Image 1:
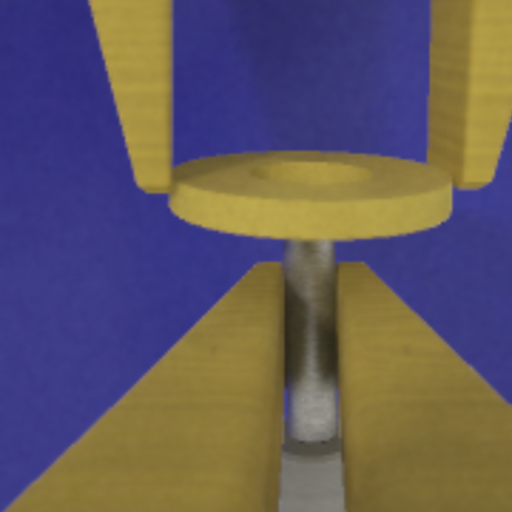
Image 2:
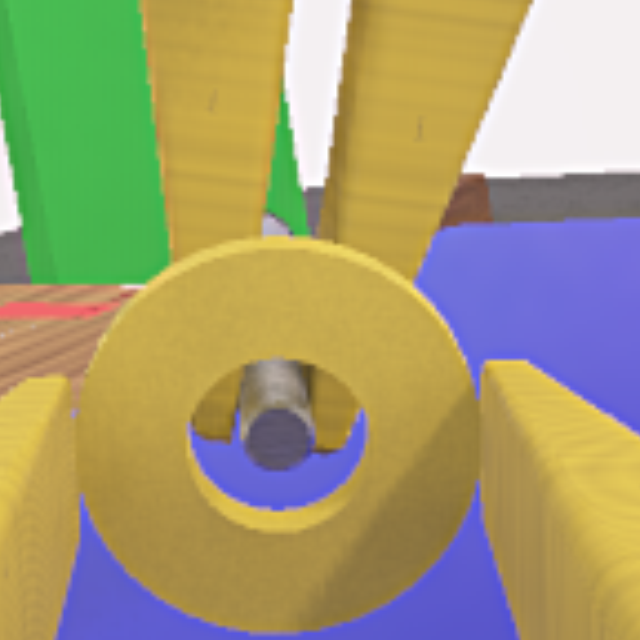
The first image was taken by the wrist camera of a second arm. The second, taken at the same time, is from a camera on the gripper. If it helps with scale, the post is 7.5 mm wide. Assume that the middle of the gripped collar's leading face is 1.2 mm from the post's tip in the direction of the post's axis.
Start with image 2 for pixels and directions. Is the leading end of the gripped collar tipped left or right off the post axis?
Right
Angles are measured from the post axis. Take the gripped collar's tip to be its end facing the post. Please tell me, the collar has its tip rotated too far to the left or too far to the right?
Too far to the right.
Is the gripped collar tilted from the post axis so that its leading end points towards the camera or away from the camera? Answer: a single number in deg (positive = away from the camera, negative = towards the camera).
-1
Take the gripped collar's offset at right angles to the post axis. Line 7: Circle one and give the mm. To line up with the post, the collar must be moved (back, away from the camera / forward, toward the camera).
Back, away from the camera, 1.6 mm
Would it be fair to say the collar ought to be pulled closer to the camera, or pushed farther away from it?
pushed
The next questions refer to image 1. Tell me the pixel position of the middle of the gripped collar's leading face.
[310, 206]
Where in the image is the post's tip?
[308, 212]
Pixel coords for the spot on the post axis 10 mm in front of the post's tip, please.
[307, 143]
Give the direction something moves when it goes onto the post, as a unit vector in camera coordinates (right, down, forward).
[0.02, 0.99, 0.15]
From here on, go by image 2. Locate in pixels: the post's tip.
[278, 438]
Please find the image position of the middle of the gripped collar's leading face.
[278, 427]
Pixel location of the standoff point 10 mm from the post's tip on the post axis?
[284, 476]
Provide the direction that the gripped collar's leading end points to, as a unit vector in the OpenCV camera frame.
[-0.02, -0.20, 0.98]
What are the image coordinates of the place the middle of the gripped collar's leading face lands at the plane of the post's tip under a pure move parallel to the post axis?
[277, 423]
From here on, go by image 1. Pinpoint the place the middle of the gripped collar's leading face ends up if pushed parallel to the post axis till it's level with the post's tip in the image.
[310, 214]
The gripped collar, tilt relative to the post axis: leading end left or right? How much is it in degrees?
Left, 2°
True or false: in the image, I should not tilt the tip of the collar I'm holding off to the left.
True
